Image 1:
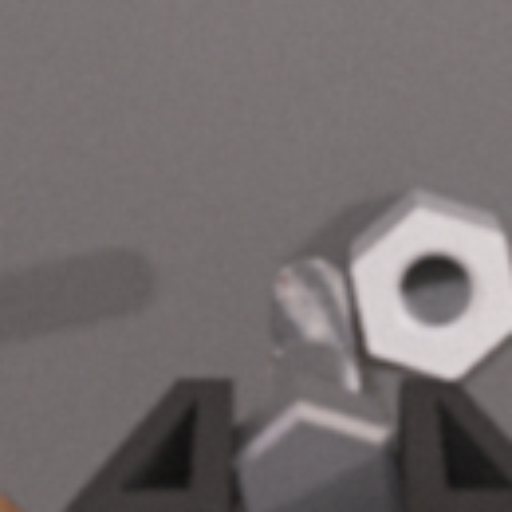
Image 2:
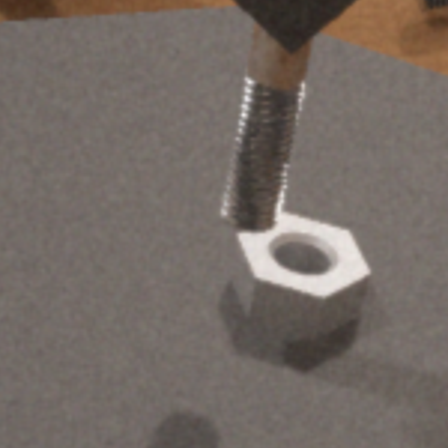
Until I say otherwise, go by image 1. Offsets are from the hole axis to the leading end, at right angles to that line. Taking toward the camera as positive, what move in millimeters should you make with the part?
-6 mm
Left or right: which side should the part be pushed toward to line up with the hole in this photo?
right
